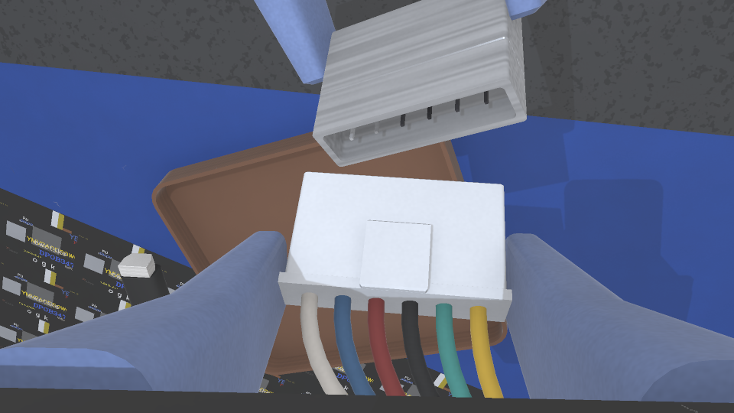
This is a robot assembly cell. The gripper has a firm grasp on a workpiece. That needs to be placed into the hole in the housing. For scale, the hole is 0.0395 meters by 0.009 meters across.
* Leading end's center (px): (402, 189)
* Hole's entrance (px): (415, 127)
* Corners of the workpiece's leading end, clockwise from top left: (303, 170), (504, 183), (498, 208), (308, 195)
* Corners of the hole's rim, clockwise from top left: (321, 137), (503, 86), (517, 117), (341, 161)
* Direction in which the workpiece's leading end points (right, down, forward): [0.10, -0.82, 0.56]
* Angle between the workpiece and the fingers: 37 degrees
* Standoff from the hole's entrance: 11.6 mm
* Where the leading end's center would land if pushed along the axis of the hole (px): (406, 144)
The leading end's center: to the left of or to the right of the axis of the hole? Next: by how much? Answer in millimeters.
Left, 1.5 mm
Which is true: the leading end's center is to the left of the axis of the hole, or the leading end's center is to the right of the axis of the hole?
Left
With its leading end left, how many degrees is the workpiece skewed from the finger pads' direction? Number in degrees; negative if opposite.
-4
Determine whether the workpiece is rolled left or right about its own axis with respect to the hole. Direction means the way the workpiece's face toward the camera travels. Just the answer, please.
Right
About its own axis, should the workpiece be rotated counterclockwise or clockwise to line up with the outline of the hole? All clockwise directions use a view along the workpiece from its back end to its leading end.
Counterclockwise
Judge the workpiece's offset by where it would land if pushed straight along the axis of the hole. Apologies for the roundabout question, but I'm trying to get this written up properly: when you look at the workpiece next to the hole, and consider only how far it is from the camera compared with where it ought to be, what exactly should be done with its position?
Move it closer to the camera
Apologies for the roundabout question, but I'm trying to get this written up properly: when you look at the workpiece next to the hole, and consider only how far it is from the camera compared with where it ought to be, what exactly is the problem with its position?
It's too far from the camera
